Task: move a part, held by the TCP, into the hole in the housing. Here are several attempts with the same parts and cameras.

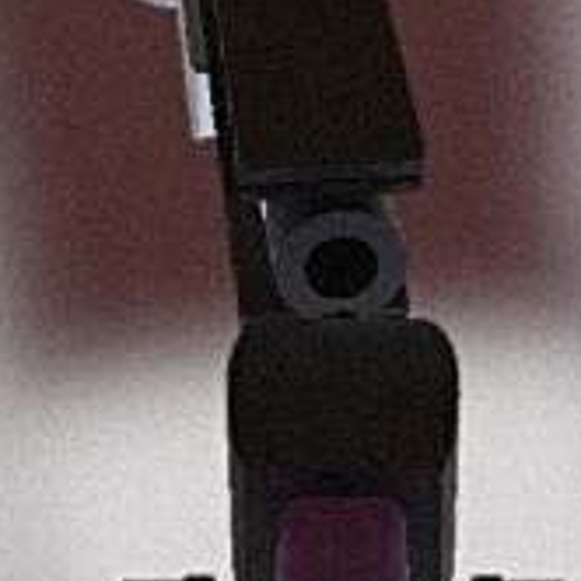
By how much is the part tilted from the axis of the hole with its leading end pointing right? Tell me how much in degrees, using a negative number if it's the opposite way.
4.8

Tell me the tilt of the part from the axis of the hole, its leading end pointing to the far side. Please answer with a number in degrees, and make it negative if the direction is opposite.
16.6

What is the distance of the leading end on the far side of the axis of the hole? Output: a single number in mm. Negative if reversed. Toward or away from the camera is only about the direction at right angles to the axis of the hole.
1

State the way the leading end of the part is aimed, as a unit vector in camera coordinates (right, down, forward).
[0.01, -0.42, 0.91]

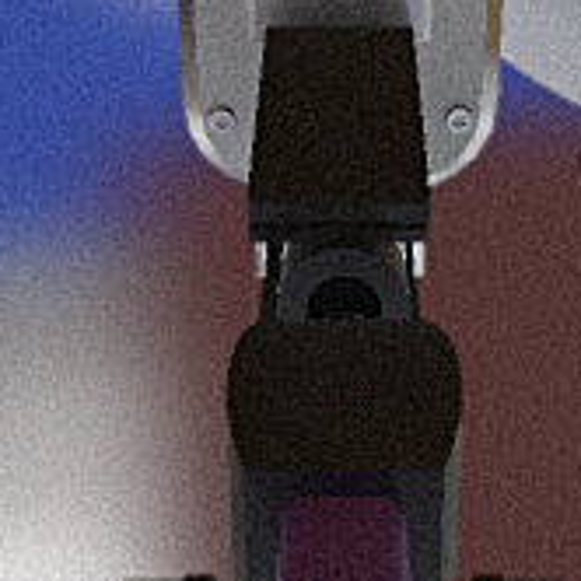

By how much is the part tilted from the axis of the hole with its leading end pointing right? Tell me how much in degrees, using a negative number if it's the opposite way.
0.1

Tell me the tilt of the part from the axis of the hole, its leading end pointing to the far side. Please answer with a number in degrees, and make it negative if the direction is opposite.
0.1

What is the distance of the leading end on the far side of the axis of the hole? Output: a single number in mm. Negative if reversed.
0

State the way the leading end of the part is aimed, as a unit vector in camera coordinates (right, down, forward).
[0.01, -0.41, 0.91]

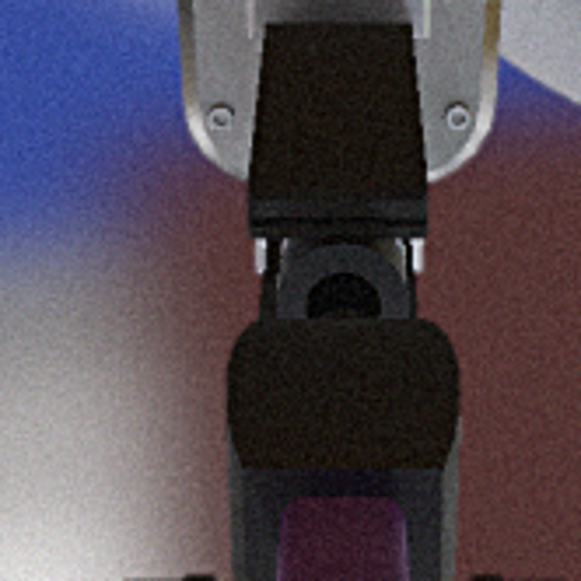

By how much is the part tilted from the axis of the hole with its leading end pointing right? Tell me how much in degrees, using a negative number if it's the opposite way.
0.0

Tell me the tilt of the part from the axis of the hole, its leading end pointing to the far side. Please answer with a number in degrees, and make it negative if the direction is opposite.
0.0

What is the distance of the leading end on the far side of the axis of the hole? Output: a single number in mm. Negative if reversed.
0

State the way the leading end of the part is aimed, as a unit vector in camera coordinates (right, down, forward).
[0.01, -0.42, 0.91]

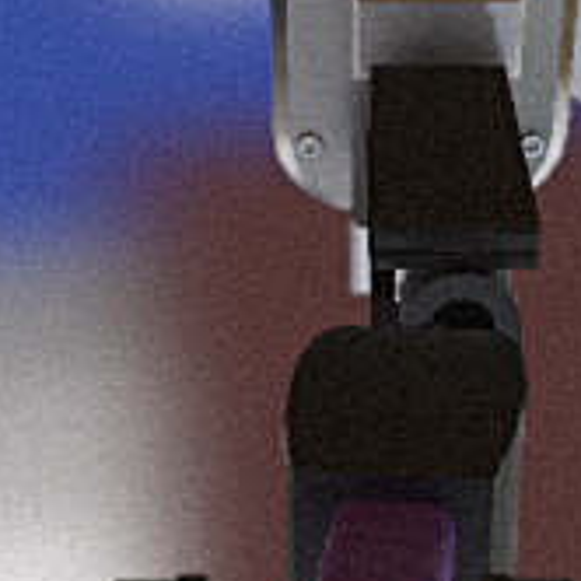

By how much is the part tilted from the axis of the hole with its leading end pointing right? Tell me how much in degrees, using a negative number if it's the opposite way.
6.2

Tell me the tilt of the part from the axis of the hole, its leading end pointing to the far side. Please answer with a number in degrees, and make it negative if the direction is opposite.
2.2

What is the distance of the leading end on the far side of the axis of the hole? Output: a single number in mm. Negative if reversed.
-9

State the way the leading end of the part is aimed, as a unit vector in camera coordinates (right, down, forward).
[0.12, -0.40, 0.91]

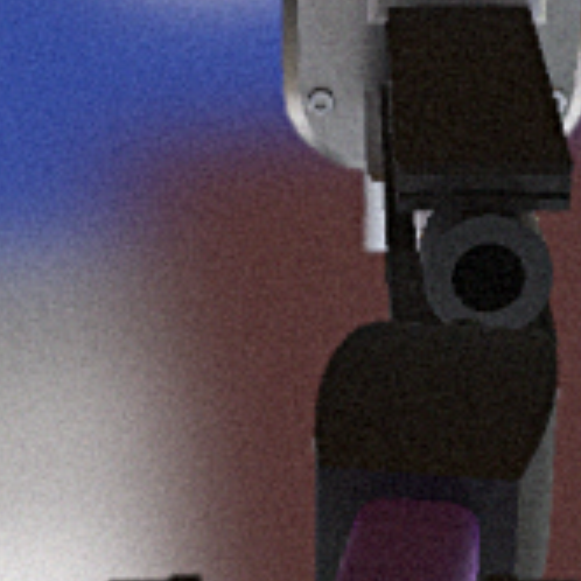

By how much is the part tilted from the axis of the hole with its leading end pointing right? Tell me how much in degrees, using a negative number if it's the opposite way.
9.0

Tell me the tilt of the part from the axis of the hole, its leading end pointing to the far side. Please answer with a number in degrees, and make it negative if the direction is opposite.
2.7

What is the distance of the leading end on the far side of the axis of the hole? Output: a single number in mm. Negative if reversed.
1

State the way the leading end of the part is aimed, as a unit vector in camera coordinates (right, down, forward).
[0.17, -0.40, 0.90]

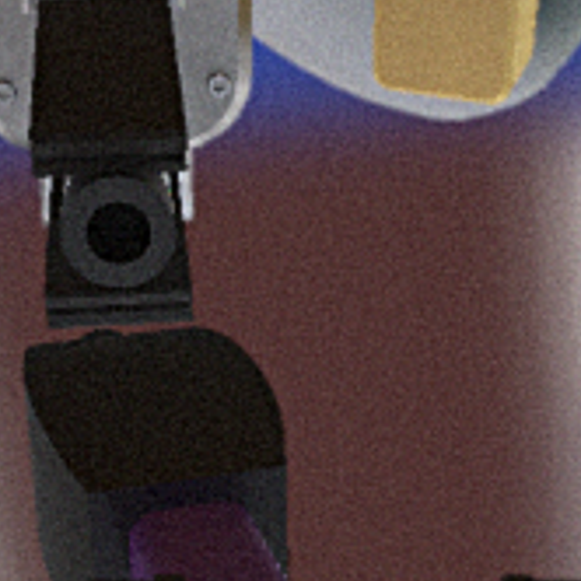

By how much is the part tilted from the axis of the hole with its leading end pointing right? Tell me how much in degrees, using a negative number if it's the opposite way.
-9.8

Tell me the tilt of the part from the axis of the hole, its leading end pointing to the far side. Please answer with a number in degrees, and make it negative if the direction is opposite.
0.9

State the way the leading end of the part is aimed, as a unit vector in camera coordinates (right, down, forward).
[-0.29, -0.39, 0.87]

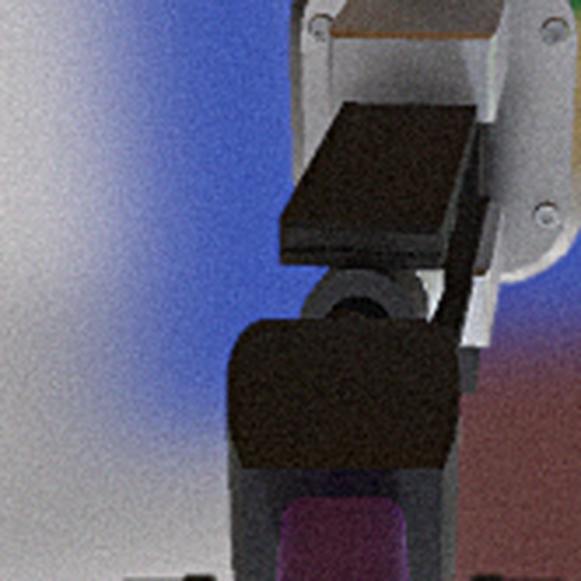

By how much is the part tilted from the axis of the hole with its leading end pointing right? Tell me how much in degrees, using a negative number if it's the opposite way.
-9.1

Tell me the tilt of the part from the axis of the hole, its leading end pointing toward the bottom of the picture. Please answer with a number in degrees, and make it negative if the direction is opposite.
-7.3

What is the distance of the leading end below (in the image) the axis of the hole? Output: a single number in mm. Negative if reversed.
-5

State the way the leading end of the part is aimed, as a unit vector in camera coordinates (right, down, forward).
[0.01, -0.42, 0.91]

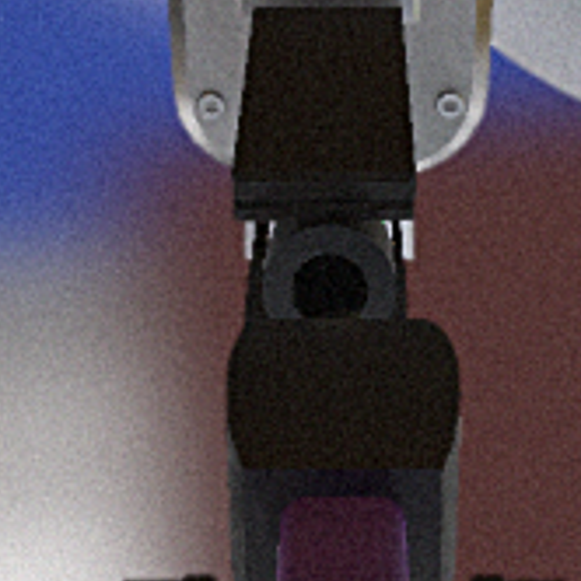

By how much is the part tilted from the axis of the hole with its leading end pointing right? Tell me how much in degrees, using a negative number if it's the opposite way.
0.0

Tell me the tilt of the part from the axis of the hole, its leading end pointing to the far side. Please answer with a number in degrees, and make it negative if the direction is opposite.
0.0

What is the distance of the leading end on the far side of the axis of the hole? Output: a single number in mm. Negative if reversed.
2

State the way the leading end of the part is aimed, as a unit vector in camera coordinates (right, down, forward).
[0.01, -0.42, 0.91]
